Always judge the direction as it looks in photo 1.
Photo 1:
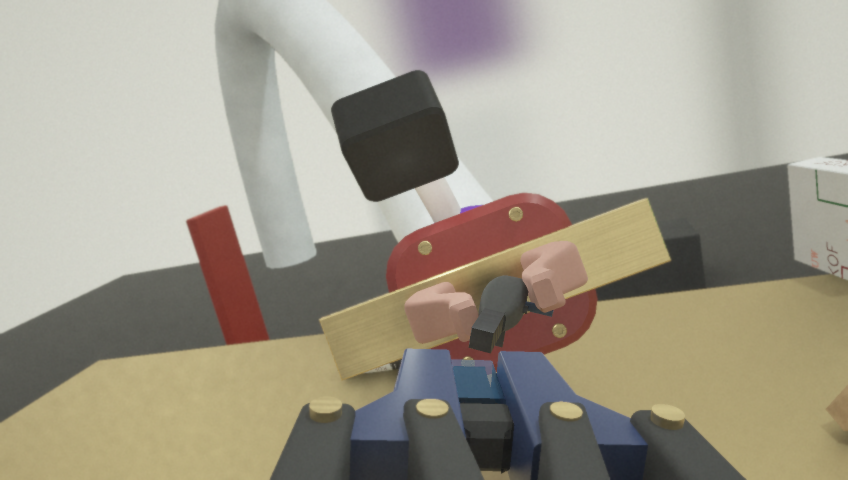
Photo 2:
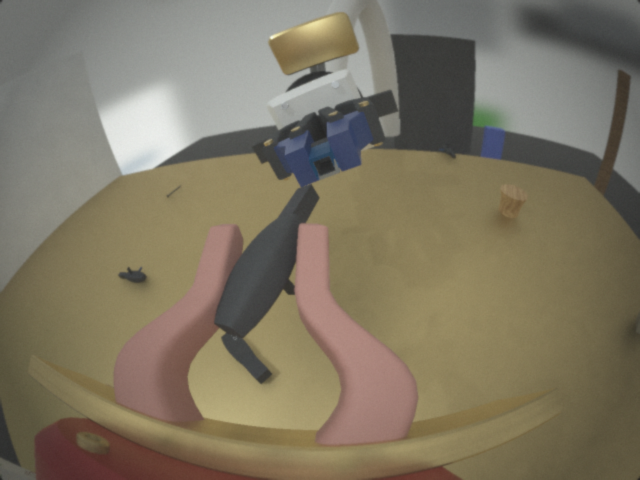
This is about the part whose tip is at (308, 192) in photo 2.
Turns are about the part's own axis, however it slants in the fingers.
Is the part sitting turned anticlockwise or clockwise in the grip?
clockwise

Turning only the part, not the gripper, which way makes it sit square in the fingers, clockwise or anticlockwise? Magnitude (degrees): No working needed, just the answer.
30° anticlockwise
